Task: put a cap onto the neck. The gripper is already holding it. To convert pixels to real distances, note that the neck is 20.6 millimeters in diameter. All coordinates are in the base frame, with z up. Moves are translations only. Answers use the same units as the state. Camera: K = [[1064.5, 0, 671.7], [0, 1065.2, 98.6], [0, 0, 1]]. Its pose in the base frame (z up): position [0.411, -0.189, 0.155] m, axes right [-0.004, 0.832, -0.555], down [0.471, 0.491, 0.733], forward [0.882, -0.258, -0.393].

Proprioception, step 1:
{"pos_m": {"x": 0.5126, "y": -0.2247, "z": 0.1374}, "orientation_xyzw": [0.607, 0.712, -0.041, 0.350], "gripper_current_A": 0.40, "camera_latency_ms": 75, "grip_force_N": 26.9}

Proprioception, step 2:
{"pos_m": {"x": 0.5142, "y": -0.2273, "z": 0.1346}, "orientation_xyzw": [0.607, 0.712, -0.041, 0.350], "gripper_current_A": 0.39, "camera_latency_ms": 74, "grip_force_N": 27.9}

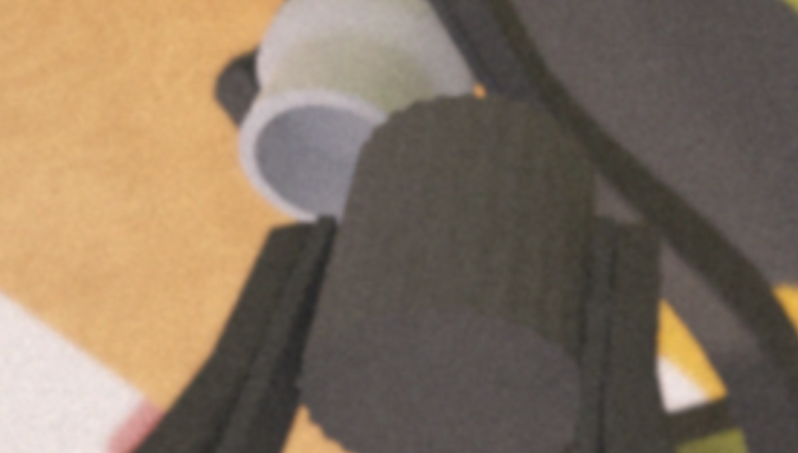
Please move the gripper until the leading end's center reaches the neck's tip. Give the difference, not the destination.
{"x": 0.0027, "y": -0.0165, "z": 0.0068}
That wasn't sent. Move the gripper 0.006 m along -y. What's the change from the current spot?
{"x": 0.0000, "y": -0.0060, "z": 0.0000}
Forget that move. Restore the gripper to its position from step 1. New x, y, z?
{"x": 0.5126, "y": -0.2247, "z": 0.1374}
